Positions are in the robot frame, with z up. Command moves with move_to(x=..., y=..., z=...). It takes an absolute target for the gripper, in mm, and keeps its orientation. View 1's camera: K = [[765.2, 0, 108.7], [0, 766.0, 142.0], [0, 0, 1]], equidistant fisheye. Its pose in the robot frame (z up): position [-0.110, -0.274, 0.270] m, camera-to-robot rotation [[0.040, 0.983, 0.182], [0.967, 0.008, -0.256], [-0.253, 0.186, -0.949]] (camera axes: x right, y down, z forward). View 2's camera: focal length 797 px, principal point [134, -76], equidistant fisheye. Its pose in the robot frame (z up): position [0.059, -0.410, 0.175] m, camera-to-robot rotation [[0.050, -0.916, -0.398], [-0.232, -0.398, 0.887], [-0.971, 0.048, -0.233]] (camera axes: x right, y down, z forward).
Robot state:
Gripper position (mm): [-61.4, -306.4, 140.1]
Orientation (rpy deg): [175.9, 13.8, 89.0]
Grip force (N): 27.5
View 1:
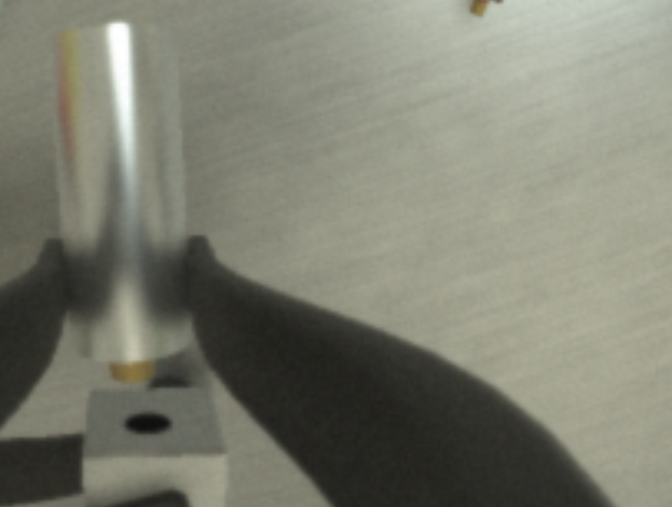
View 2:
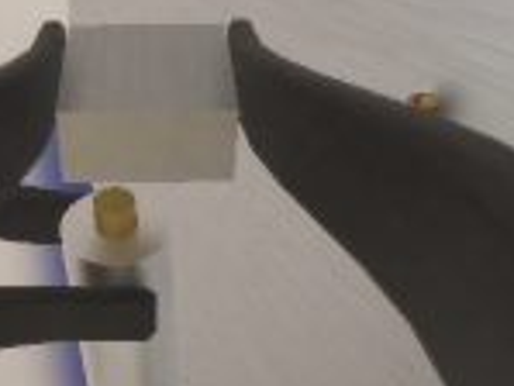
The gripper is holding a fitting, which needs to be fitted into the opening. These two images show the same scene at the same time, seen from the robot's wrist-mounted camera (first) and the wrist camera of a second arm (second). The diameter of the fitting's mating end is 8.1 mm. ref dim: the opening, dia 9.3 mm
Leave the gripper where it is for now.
move_to(x=-61.4, y=-306.4, z=140.1)
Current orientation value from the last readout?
[175.9, 13.8, 89.0]
